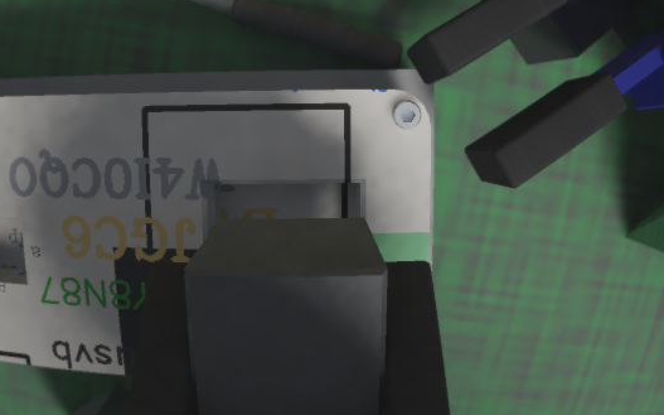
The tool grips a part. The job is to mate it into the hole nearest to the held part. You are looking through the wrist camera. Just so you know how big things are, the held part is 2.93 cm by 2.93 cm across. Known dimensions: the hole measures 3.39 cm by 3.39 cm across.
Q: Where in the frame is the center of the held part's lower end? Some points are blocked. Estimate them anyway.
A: [293, 285]
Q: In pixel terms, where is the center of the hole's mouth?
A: [284, 259]
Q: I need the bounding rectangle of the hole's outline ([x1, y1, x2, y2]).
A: [205, 183, 360, 329]
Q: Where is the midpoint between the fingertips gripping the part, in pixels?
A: [290, 293]
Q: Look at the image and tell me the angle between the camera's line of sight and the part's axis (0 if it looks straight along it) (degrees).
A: 18
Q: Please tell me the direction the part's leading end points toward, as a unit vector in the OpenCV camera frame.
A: [0.02, -0.04, 1.00]
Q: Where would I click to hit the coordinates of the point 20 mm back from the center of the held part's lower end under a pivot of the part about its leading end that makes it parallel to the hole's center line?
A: [290, 320]
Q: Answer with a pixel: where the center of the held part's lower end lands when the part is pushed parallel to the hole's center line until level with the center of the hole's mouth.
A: [294, 274]
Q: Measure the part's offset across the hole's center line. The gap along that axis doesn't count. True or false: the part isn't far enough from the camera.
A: False
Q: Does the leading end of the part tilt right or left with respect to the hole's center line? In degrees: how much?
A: 0 deg
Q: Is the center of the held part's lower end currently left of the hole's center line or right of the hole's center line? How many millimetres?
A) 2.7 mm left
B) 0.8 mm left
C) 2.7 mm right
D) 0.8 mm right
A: C
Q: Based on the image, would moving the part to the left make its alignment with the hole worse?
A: No
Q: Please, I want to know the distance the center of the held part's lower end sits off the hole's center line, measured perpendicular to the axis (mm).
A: 4.2
